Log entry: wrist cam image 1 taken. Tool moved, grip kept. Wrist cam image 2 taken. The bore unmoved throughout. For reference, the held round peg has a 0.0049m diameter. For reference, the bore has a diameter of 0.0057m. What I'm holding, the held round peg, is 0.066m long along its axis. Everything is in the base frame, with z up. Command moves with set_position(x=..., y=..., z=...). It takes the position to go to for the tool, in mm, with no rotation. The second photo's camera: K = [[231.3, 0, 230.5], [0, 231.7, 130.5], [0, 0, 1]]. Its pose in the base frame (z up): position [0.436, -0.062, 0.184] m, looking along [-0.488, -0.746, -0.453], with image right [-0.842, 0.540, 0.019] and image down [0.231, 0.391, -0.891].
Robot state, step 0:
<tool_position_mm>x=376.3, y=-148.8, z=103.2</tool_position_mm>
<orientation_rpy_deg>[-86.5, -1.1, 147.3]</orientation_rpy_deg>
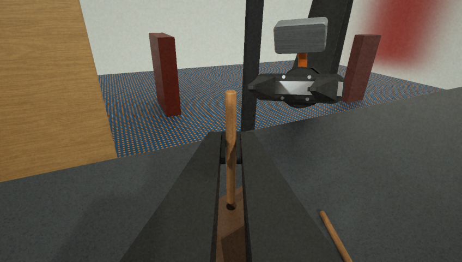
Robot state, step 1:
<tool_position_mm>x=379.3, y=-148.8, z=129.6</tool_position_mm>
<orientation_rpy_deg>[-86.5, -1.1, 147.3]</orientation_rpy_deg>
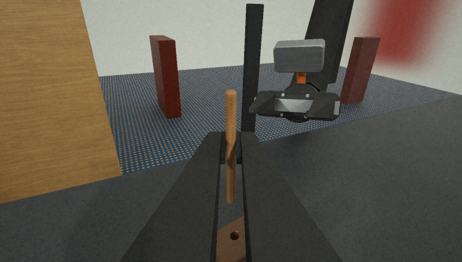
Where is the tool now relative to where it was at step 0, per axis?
x=3.0, y=0.0, z=26.4

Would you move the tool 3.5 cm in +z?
set_position(x=379.3, y=-148.8, z=164.6)
